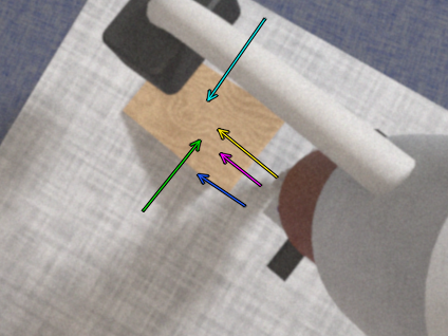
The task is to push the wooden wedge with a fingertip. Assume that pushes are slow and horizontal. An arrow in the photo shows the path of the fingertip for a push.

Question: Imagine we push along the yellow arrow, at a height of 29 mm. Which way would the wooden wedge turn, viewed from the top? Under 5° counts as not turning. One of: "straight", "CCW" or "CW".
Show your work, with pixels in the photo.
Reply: The push goes from (276, 177) to (218, 129).
In the photo, it goes mostly left.
The center of mass is at (210, 125).
The push's line passes through the center of mass.
Pushing left, through the center of mass, slides it with almost no turn.
Answer: straight
